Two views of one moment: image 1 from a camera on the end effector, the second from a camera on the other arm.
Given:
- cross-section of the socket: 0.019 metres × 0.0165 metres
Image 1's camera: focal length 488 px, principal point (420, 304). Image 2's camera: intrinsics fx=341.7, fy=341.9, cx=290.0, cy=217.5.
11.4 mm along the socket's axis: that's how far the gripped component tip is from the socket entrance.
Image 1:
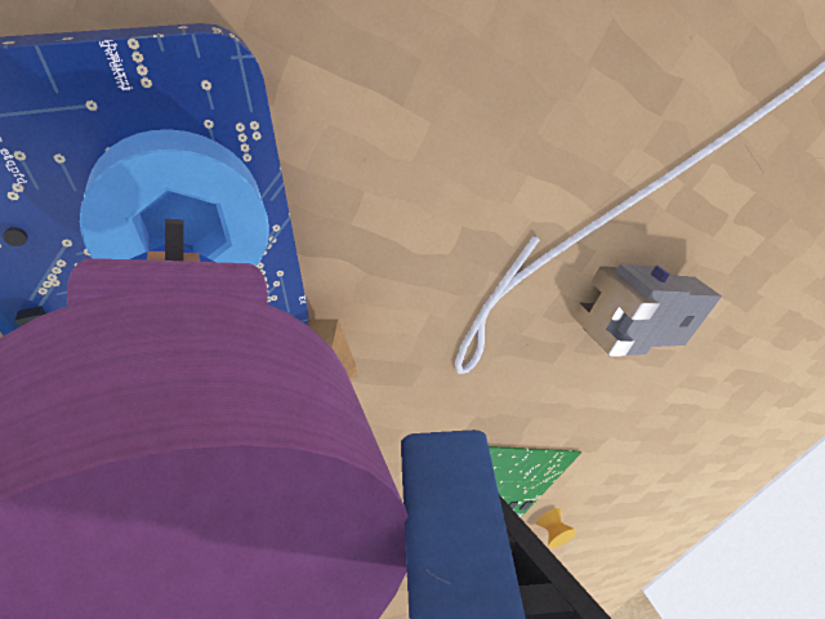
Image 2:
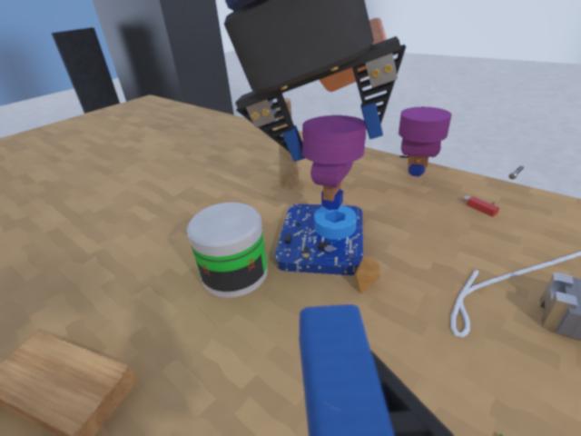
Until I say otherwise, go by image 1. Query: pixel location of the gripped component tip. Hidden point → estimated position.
(173, 274)

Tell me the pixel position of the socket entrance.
(181, 233)

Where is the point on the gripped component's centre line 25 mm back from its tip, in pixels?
(174, 350)

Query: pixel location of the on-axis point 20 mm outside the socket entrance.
(184, 285)

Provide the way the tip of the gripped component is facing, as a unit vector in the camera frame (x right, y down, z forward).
[-0.39, -0.53, 0.75]

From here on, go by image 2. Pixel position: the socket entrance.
(335, 215)

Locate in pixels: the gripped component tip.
(331, 206)

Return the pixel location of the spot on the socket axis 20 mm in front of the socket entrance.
(335, 195)

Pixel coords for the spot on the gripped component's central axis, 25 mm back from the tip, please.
(332, 178)

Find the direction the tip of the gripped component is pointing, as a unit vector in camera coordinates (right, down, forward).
[0.04, 0.86, 0.52]

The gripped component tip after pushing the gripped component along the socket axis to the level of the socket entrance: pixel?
(331, 217)

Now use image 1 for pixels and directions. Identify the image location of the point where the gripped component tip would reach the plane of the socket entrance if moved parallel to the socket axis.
(172, 245)

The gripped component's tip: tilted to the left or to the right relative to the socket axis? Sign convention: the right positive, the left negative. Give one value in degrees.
+0.3

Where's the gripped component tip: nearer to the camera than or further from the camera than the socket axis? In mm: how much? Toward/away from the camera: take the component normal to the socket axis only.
Further, 3.1 mm

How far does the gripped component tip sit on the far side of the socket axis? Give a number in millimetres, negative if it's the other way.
+3.1

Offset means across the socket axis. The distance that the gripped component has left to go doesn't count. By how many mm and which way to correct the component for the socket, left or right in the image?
1.9 mm right

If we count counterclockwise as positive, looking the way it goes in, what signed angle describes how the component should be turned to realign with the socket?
16.5°

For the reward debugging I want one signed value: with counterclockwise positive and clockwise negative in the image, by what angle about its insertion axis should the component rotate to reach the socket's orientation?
16.5°
